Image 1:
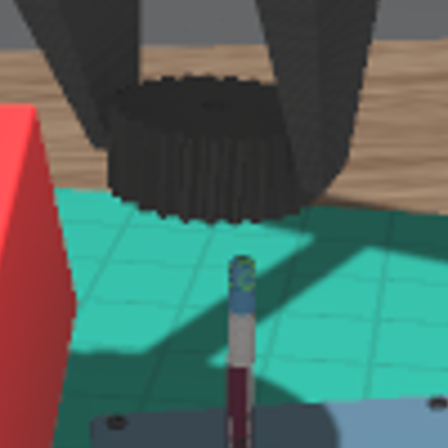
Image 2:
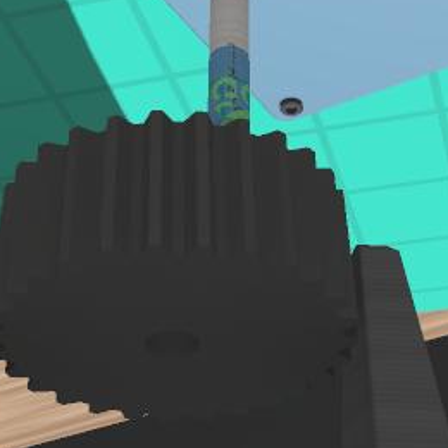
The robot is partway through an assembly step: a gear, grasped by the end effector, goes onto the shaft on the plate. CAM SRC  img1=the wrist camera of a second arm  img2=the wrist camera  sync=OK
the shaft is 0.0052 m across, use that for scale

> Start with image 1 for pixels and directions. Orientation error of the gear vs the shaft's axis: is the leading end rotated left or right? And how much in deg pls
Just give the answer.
2.5° left

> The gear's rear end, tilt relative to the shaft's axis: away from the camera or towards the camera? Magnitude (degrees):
0.5° away

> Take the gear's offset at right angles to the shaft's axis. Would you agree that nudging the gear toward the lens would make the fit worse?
No

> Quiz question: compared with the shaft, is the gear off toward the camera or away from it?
Away from it
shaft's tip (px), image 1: (242, 258)
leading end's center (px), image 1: (213, 186)
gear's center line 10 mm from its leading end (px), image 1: (216, 135)
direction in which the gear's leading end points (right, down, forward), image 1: [-0.10, 0.93, 0.37]
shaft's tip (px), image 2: (228, 125)
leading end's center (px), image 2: (173, 217)
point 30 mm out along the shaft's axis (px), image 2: (226, 357)
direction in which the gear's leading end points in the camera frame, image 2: [0.00, -0.75, 0.66]
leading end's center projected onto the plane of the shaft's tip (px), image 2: (177, 123)
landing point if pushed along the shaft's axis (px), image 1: (212, 252)
